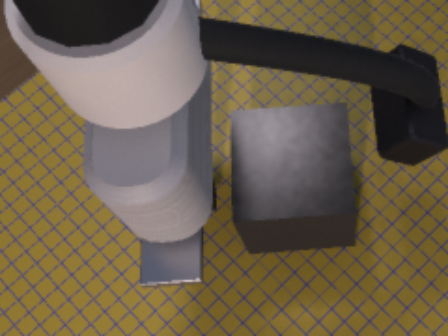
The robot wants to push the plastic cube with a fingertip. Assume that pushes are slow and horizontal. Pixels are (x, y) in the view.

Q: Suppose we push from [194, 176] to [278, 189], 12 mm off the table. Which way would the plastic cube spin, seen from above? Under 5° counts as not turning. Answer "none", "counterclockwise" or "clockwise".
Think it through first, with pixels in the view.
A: In the view, it goes mostly right.
The center of mass is at [295, 181]. Projected to the push's height, it's at [298, 192].
The push's line passes through the center of mass.
Pushing right, through the center of mass, slides it with almost no turn.
Answer: none
